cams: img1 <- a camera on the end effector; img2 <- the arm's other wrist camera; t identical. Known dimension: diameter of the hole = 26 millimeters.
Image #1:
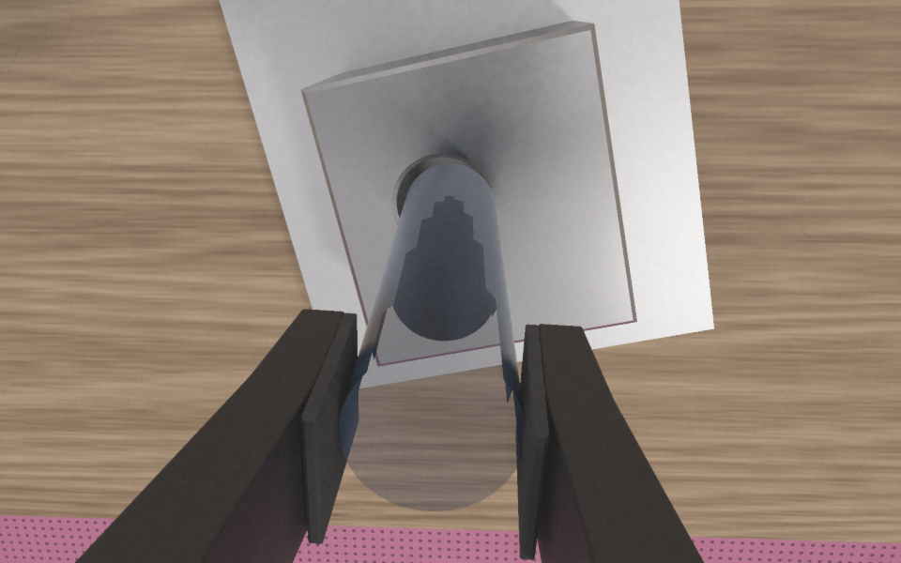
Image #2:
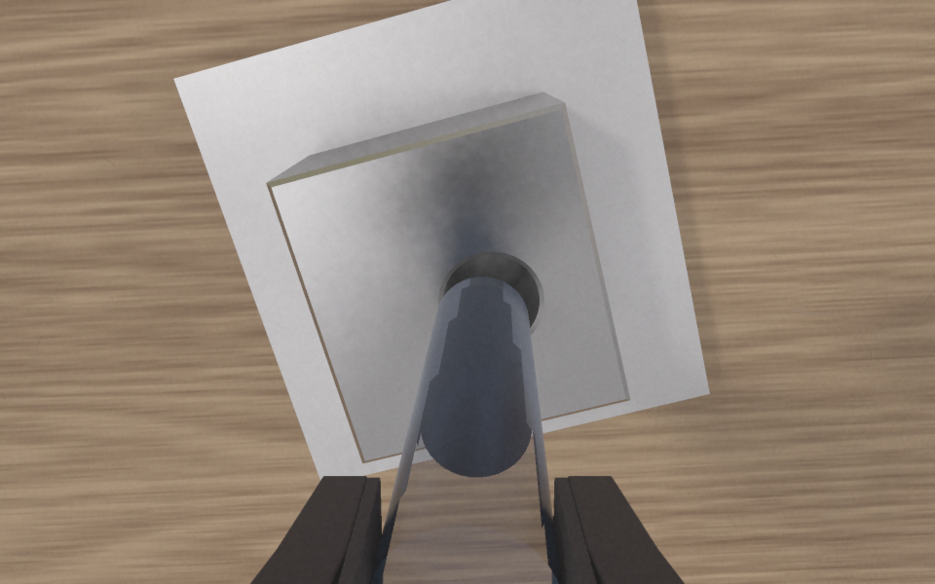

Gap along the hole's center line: 9 mm
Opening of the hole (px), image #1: [442, 204]
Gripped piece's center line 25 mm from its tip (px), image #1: [447, 235]
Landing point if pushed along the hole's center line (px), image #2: [481, 309]
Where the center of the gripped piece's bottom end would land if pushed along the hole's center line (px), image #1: [452, 199]
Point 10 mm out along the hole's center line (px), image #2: [492, 315]
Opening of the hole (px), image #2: [491, 303]
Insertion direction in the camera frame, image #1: [0.06, -0.35, 0.94]
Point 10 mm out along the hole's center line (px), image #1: [440, 214]
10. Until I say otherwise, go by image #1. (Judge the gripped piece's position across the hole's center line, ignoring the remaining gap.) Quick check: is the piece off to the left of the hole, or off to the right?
It's off to the right.
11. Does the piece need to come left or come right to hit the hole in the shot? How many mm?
Left, 3 mm
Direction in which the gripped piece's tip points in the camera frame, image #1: [0.02, -0.36, 0.93]
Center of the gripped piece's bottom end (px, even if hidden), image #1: [450, 207]
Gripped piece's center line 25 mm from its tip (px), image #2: [480, 355]
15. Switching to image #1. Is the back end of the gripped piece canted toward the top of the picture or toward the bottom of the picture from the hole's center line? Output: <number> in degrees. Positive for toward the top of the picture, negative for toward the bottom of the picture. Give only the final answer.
-1
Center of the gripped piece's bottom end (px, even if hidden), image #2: [482, 320]
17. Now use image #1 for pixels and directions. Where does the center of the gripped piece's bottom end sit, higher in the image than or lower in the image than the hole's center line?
Higher
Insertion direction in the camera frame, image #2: [0.00, -0.30, 0.95]
